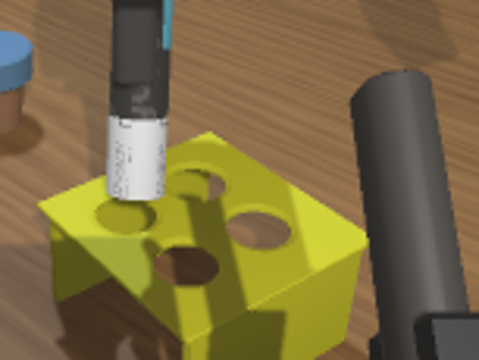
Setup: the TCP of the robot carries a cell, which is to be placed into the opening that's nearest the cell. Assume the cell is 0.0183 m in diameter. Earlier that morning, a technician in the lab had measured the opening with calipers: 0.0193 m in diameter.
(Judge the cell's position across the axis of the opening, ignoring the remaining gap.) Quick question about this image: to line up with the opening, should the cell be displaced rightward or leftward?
It should be displaced leftward.

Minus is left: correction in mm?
-2.7 mm

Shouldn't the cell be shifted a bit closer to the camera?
Yes

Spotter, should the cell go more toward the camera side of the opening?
Yes

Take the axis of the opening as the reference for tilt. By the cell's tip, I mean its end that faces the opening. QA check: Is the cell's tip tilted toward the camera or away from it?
The tip is tilted 20° toward the camera.
